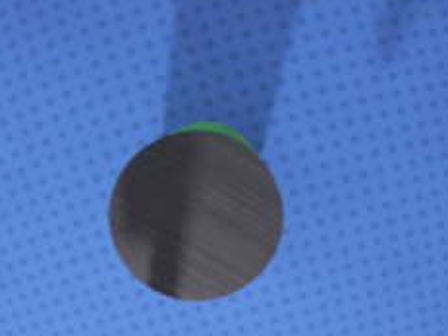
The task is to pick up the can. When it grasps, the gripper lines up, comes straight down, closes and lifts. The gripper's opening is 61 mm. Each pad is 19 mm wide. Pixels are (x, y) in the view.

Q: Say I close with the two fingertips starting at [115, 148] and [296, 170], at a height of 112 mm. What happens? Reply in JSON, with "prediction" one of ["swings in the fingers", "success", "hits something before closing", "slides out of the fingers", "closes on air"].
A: {"prediction": "success"}
